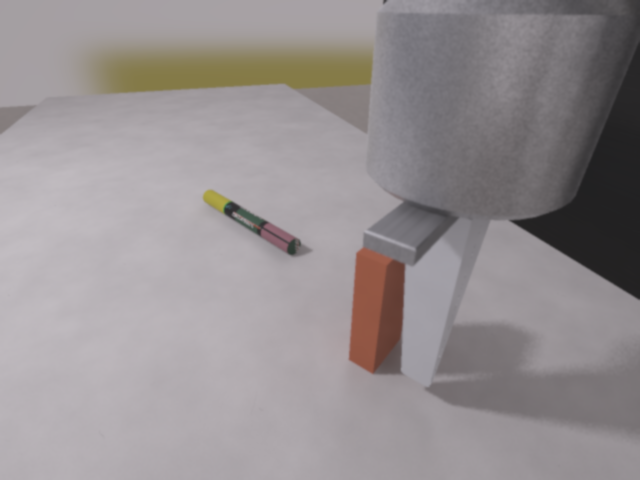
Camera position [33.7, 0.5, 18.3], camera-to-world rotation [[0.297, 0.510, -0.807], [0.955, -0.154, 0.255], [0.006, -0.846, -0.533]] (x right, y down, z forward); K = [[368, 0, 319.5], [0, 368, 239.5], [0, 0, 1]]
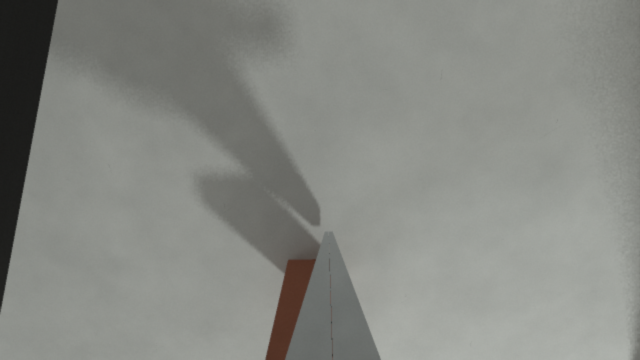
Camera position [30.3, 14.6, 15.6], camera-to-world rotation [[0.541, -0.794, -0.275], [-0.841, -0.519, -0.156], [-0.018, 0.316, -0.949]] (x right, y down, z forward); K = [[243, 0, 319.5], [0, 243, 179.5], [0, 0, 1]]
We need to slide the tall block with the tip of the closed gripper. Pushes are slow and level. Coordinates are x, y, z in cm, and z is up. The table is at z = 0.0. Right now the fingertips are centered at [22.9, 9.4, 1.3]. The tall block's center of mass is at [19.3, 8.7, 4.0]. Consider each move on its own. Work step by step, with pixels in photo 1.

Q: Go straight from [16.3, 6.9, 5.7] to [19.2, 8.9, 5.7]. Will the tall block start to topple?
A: Center of mass: [381, 301]
Path: [334, 253] to [386, 276]
The push is 5.7 cm up, and the edge of the base is 0.9 cm past the center of mass.
Tipping takes table friction over about 0.2, and most tables have more.
Answer: Yes

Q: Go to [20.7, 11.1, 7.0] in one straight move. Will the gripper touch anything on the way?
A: Path of the gripper's tip: [416, 377] to [439, 265]
Height above the table: 1.3 cm to 7.0 cm
Nothing is in the way.
Answer: No.
